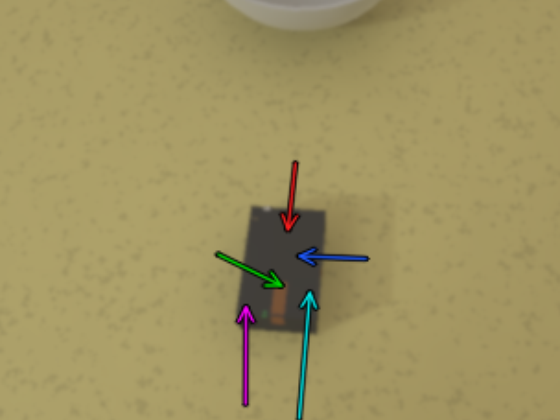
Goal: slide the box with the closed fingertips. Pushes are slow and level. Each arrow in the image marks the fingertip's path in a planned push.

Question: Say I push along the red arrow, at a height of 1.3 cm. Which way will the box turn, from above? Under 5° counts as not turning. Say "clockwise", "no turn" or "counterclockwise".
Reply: no turn
